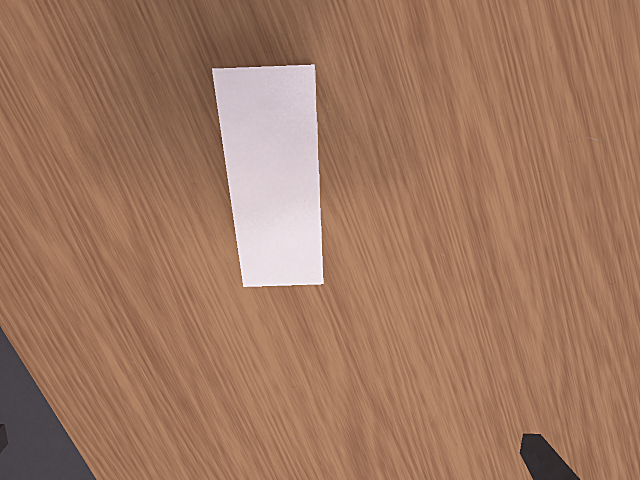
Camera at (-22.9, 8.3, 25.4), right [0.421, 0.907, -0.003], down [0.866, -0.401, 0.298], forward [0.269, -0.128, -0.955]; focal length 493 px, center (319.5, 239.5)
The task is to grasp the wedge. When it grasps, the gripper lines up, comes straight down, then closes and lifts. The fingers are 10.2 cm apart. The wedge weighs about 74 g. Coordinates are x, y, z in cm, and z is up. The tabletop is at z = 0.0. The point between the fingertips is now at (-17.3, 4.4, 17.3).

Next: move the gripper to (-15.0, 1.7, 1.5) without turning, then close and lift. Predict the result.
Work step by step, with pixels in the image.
Open fingertips: (173, 283) and (368, 287)
Their height above the table: 1.5 cm
Way in: clear.
Between the pads: nothing. They close 1.0 cm short of it.
Answer: The fingers miss it, and close on air.

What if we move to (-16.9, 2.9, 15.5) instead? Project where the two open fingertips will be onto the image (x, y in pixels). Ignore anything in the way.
(9, 418) and (437, 426)
